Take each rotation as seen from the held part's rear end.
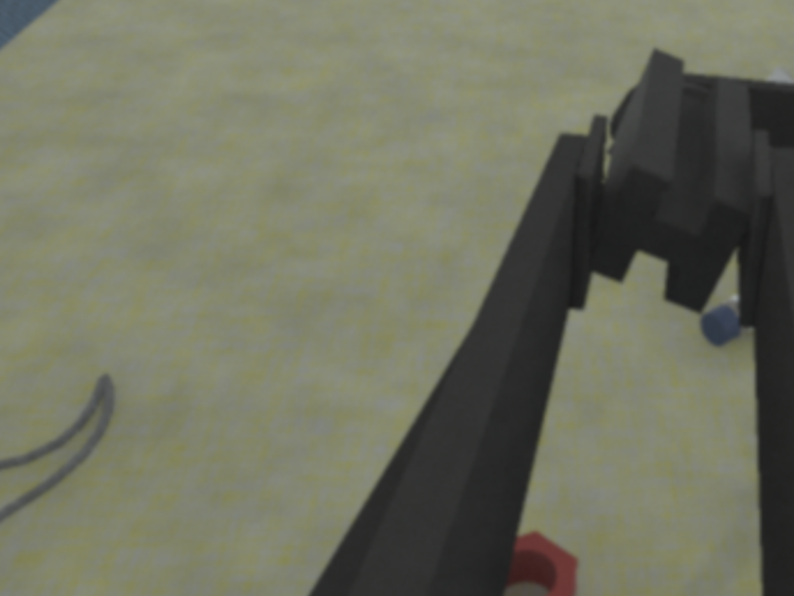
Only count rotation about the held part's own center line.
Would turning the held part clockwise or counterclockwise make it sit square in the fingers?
counterclockwise
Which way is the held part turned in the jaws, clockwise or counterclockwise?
clockwise
